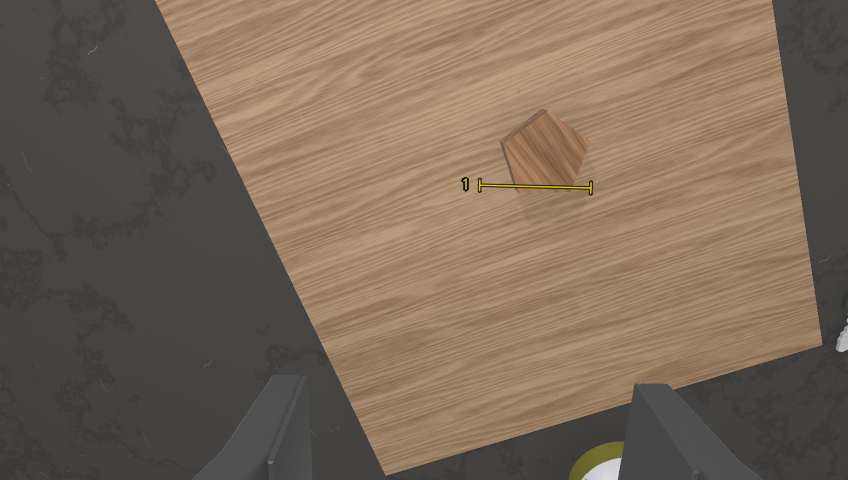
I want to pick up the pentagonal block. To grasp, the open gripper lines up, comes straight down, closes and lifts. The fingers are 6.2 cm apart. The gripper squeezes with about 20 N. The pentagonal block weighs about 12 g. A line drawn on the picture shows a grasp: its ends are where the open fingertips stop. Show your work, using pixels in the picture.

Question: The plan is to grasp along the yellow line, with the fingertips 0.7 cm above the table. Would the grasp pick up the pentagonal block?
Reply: Open fingertips: (479, 185) and (590, 188)
Way in: clear.
The fingers overlap it by 0.8 cm from their tips.
Width at the pads: 3.6 cm
Once gripped, the pads press on it about 20° from head-on.
Weight: about 12 g
Center of mass: (543, 154), 1.5 cm horizontally from the middle of where it's gripped
The pads can hold that.
Answer: Yes.
